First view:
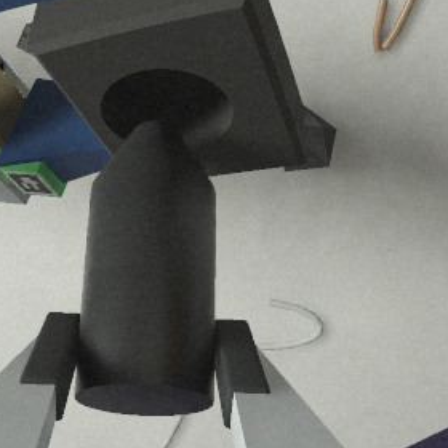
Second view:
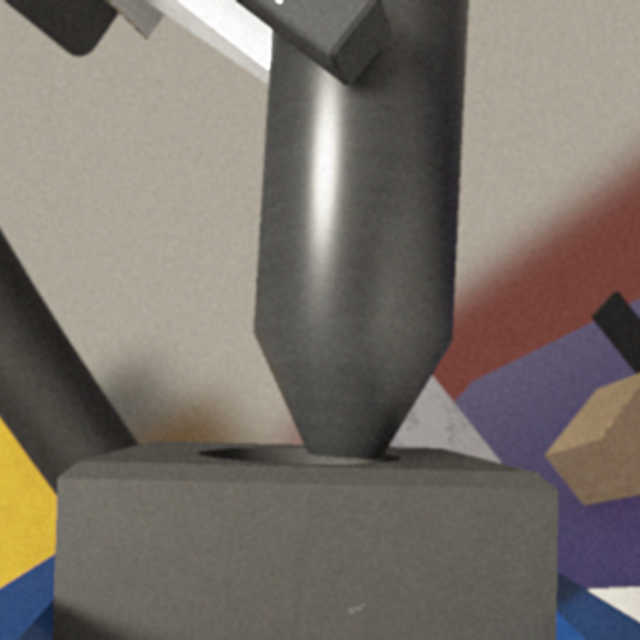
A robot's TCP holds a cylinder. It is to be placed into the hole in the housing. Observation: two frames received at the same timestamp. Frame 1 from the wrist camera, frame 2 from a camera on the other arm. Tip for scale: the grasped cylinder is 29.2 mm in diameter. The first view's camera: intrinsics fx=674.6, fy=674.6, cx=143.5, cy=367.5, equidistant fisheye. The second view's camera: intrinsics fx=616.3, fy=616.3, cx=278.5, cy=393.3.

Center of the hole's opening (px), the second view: (298, 454)
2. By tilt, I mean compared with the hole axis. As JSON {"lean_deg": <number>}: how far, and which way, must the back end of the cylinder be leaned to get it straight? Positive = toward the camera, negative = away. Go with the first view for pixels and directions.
{"lean_deg": 2}
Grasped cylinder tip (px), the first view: (156, 133)
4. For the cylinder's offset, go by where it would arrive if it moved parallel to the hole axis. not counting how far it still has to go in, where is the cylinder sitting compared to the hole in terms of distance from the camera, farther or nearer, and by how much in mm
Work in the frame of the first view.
farther, 8.1 mm
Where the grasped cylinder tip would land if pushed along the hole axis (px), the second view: (344, 458)
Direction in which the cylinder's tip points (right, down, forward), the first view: [0.04, -0.96, 0.27]
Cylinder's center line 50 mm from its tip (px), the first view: (147, 324)
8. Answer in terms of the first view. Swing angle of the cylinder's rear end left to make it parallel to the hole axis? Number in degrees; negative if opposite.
2
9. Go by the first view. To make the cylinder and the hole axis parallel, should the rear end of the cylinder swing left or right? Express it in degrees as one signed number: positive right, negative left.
-2
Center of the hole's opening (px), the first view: (166, 113)
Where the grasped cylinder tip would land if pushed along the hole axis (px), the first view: (156, 132)
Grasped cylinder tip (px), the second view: (344, 455)
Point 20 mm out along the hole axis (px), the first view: (161, 182)
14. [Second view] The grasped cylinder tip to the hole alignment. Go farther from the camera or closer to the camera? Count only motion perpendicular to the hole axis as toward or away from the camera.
Farther
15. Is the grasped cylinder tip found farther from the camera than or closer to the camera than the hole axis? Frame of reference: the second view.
Closer
